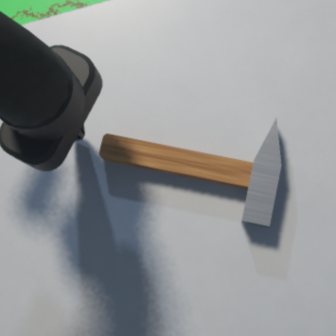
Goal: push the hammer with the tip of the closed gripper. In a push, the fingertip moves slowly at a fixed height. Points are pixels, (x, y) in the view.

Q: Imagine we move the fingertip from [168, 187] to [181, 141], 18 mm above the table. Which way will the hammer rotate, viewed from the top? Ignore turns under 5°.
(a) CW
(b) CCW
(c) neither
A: a

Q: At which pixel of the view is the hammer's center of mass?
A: [256, 180]

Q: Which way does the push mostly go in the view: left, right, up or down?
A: up
